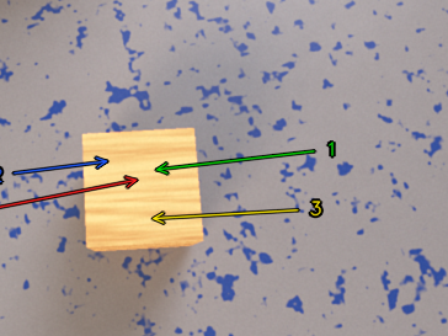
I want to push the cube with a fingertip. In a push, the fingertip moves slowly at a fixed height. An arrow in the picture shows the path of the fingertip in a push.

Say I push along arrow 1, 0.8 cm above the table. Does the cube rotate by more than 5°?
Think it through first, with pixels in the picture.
The push goes from [314, 151] to [157, 169].
In the picture, it goes mostly left.
The center of mass is at [141, 194]. Projected to the push's height, it's at [140, 198].
The push's line passes above the center of mass.
Pushing left, above the center of mass, turns it counterclockwise.
Answer: Yes
